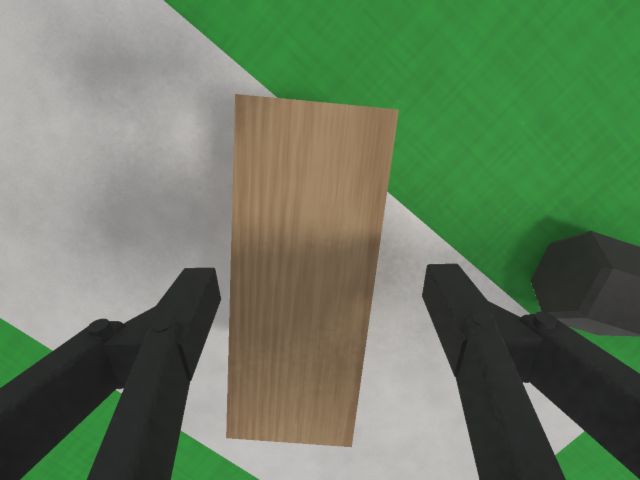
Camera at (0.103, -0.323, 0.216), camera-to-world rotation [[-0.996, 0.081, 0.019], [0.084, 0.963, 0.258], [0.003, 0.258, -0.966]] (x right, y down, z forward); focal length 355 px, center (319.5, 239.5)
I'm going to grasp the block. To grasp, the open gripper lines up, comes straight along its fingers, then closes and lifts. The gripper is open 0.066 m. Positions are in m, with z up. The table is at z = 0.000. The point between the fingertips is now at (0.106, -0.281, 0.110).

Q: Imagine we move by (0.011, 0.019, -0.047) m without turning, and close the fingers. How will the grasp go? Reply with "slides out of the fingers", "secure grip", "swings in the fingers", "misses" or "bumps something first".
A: secure grip

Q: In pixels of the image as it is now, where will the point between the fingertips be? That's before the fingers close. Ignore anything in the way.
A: (301, 284)
